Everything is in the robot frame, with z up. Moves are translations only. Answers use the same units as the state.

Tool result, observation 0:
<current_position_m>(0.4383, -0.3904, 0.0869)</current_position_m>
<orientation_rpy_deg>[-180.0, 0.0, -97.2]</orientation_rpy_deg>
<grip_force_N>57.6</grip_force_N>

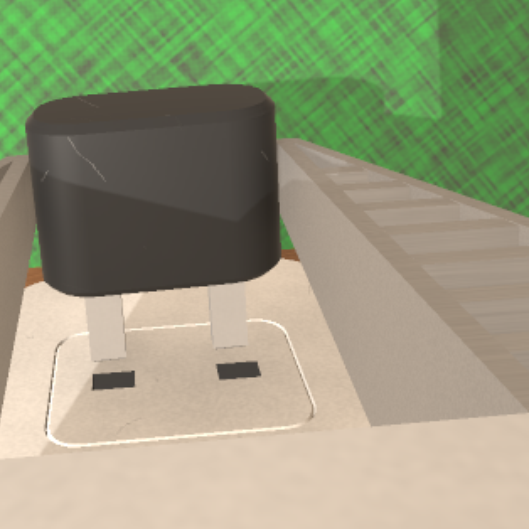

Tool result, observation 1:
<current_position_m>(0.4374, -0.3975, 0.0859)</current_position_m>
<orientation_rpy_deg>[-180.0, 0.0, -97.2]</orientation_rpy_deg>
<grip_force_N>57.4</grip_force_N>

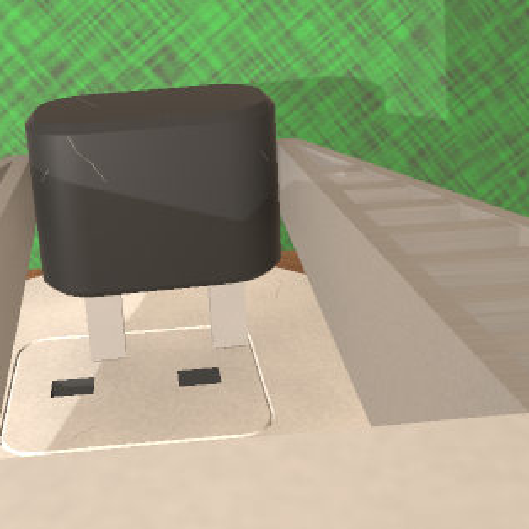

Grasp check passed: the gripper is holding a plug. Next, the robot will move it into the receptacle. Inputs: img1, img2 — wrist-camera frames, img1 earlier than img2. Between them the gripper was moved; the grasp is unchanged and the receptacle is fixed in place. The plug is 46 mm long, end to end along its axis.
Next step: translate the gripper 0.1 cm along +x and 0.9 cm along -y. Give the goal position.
(0.4384, -0.4065, 0.0859)
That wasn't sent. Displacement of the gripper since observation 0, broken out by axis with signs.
(-0.0009, -0.0071, -0.0010)
